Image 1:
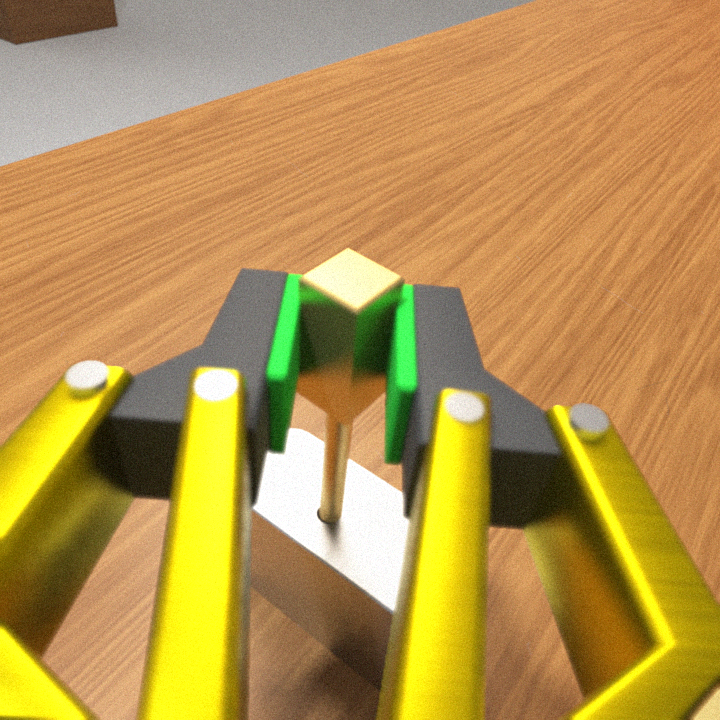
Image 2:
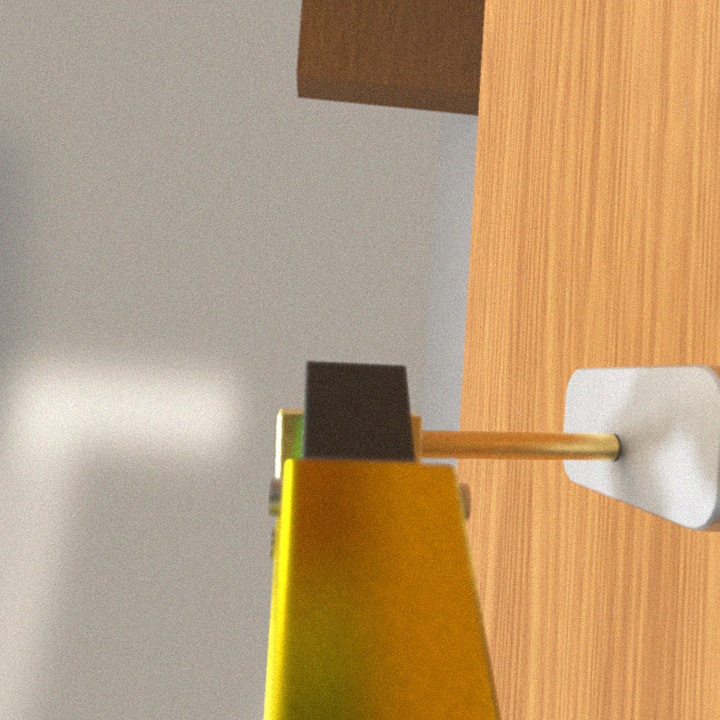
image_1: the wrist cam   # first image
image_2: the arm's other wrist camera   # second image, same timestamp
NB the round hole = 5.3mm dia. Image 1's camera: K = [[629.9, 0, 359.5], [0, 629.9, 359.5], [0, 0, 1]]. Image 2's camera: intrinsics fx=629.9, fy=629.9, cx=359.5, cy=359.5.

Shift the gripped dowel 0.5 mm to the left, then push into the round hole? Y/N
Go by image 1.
No. Tilt the gripped dowel's back end 3.2 deg further from the camera, pivoting on its tip. Then make that move, and push it straight in.
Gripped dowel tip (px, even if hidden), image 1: (330, 513)
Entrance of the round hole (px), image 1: (328, 513)
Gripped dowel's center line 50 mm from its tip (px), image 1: (346, 340)
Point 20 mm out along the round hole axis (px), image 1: (333, 451)
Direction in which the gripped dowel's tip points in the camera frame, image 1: [-0.08, 0.72, 0.69]
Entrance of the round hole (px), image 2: (614, 447)
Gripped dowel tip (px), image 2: (614, 447)
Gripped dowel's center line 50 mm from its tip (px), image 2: (348, 443)
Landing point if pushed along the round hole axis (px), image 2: (615, 447)
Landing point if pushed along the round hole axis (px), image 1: (330, 514)
